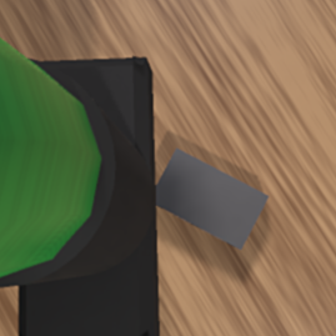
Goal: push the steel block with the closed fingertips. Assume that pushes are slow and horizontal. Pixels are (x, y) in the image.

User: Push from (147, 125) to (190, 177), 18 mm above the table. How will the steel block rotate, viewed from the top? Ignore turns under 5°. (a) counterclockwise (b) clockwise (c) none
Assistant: c
